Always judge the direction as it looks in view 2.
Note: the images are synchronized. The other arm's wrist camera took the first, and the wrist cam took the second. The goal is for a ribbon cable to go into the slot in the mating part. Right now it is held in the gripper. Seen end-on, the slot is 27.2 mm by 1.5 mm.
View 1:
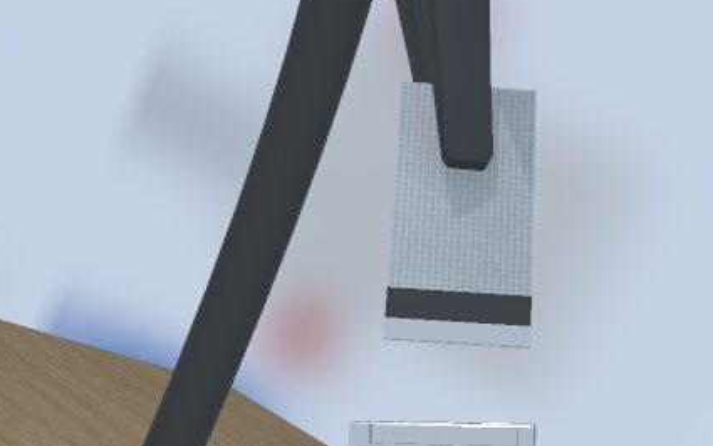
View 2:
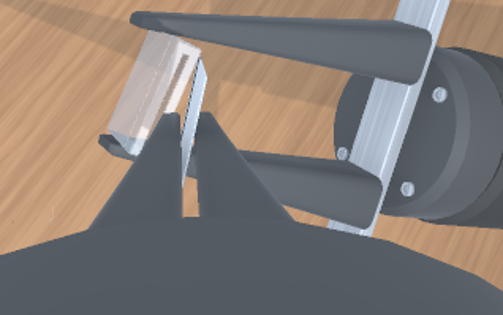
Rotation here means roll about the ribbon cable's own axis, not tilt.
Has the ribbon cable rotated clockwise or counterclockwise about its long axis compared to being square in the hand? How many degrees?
15° clockwise
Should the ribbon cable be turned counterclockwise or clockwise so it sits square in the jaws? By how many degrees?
15° counterclockwise
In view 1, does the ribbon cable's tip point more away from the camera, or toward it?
Toward
